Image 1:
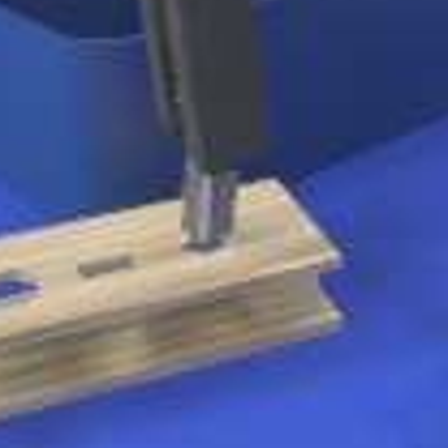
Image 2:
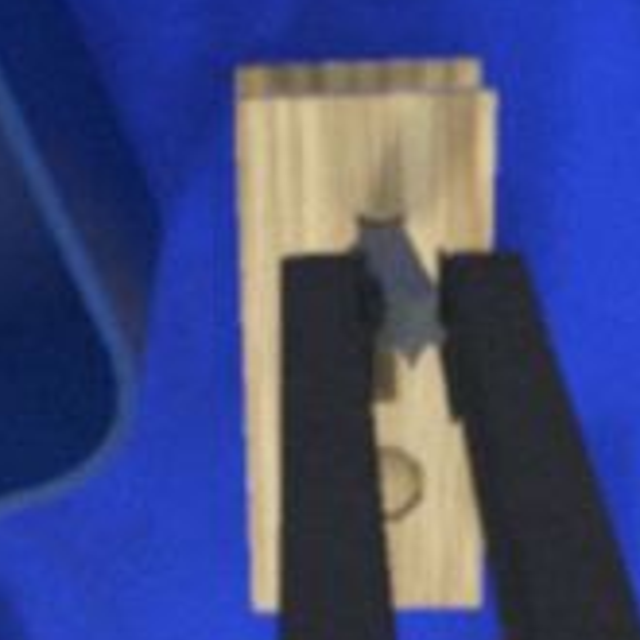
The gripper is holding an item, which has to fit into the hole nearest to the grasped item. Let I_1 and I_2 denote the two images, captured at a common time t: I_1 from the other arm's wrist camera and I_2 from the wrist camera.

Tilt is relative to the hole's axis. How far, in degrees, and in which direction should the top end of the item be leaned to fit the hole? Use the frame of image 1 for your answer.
7.4° to the left
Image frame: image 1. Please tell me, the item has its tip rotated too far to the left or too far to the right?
Too far to the left.
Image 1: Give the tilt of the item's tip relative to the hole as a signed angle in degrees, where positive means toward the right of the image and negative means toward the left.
-7.4°
